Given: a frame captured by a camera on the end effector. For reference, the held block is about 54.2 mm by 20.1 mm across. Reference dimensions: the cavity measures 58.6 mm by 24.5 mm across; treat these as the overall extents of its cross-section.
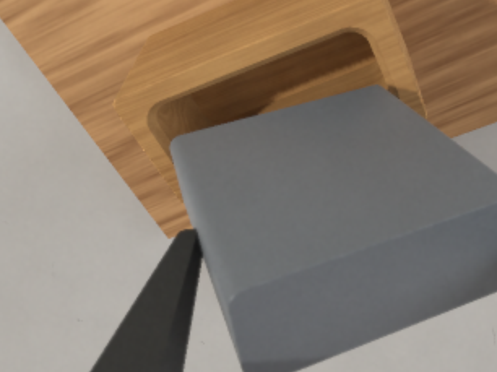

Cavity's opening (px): [273, 112]
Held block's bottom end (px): [287, 145]
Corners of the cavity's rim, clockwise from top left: [147, 113], [362, 28], [396, 110], [195, 184]
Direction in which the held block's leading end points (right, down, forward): [-0.39, -0.39, 0.84]
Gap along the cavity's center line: 10 mm
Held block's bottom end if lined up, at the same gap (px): [271, 133]
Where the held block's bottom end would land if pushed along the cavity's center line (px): [288, 123]
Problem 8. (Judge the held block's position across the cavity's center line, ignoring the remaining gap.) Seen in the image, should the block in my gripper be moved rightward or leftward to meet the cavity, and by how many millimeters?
Leftward, 4 mm
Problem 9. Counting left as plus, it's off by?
-4 mm
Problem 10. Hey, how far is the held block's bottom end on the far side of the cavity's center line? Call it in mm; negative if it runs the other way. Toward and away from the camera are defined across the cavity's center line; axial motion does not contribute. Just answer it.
3
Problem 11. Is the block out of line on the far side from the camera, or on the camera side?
On the far side from the camera, 3 mm.
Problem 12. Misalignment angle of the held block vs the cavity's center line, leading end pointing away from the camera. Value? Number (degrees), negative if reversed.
9.9
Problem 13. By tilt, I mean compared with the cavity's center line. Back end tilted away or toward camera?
toward
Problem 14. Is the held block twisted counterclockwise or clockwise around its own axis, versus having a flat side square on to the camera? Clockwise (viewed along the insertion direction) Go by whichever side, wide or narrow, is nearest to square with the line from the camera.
Clockwise
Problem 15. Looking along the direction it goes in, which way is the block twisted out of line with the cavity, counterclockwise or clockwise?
It's twisted 17.6° clockwise out of line.
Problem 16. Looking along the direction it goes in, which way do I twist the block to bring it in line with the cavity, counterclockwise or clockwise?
Twist it 17.6° counterclockwise.
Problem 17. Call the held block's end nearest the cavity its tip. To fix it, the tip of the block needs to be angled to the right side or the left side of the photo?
It needs to be angled to the right side.
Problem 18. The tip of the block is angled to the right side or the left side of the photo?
It is angled to the left side.
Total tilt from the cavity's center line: 21.1 deg
